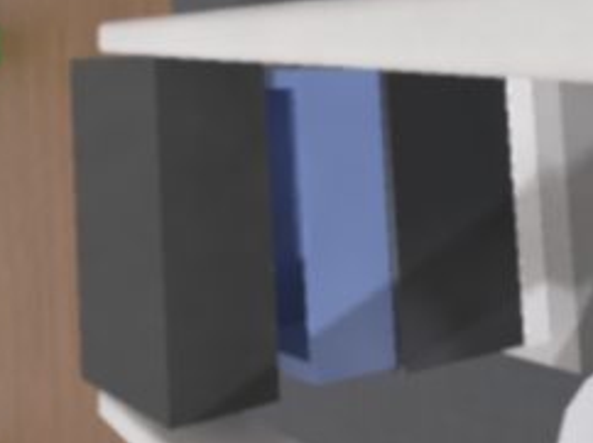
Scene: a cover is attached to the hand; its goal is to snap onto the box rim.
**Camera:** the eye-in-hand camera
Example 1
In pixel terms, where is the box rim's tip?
(264, 216)
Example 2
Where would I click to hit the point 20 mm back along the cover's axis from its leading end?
(135, 224)
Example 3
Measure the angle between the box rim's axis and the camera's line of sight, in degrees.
48.1°
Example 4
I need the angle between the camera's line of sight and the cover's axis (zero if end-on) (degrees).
49.5°
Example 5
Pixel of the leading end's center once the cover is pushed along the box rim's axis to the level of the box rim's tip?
(254, 210)
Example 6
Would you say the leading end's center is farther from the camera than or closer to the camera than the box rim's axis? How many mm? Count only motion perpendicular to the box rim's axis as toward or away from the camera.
Farther, 2.2 mm
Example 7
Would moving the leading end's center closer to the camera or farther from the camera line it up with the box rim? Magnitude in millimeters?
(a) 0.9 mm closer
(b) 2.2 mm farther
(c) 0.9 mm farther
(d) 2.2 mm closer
d
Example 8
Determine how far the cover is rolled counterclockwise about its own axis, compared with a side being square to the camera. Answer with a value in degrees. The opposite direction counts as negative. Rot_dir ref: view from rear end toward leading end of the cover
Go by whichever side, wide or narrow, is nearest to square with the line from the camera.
-12.4
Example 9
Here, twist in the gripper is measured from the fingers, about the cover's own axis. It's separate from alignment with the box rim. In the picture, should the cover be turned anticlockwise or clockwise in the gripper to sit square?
clockwise
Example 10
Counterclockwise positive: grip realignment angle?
-3.8°
